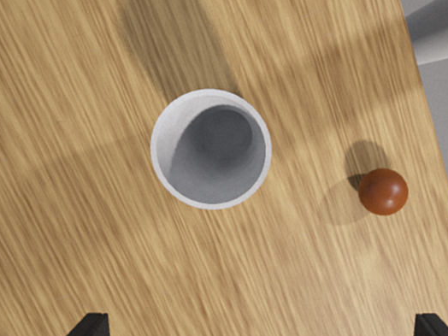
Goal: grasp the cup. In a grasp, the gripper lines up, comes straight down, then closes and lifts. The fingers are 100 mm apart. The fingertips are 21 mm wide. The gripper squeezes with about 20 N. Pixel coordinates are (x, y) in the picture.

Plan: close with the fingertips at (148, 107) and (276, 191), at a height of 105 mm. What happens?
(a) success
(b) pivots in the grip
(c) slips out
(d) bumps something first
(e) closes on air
a
